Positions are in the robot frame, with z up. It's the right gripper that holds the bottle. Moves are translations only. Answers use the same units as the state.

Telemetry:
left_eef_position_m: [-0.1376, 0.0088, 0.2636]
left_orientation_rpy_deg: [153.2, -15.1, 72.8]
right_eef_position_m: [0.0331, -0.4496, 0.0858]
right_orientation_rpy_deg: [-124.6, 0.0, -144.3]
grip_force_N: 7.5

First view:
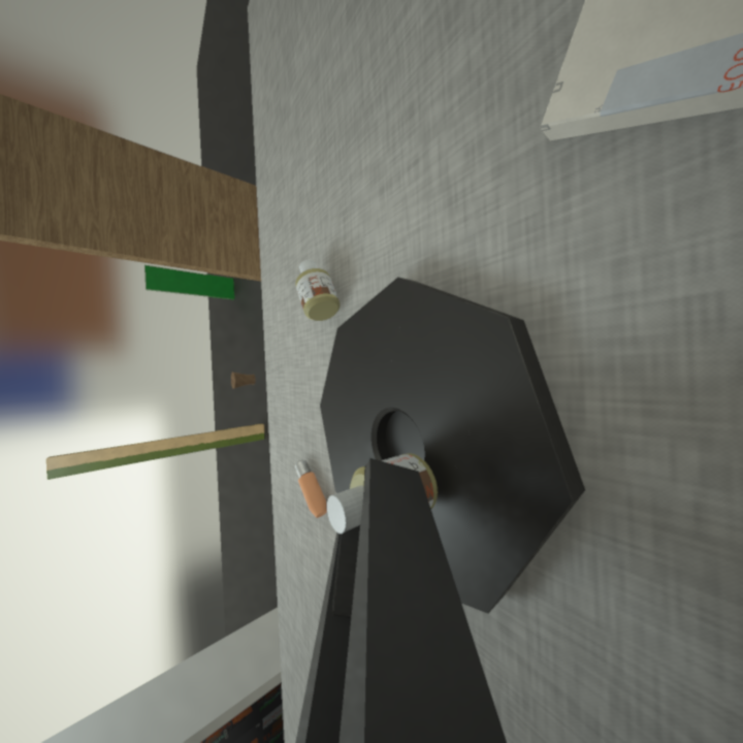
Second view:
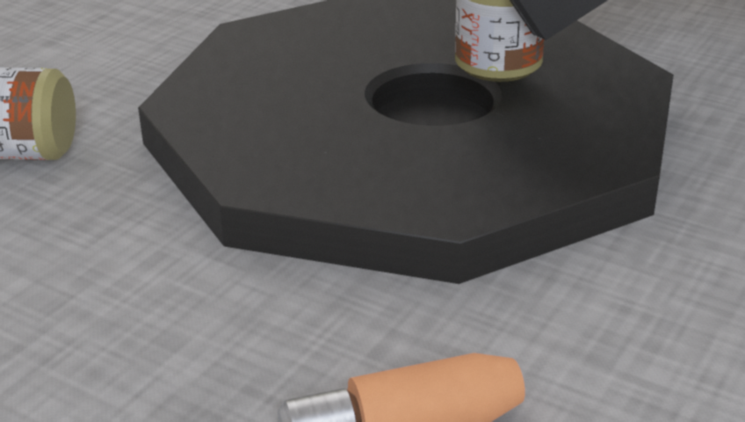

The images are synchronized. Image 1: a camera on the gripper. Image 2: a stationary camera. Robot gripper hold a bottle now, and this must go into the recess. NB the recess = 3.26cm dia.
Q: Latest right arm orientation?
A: [-124.6, 0.0, -144.3]
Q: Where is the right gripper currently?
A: [0.0331, -0.4496, 0.0858]
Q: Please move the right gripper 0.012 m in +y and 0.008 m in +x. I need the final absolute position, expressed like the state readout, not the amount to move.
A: [0.0411, -0.4376, 0.0858]
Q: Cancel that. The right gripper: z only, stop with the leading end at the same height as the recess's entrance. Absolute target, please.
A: [0.0331, -0.4496, 0.0821]
